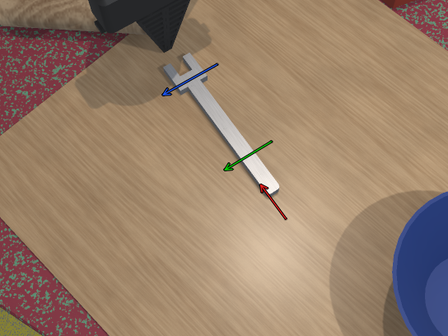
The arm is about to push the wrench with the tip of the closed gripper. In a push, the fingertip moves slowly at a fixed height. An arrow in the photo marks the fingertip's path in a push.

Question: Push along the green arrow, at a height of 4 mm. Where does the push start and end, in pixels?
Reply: From (271, 141) to (225, 169)

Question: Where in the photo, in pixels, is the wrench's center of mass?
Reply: (218, 118)

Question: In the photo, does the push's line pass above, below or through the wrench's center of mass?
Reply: Below it

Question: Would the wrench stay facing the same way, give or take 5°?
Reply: No
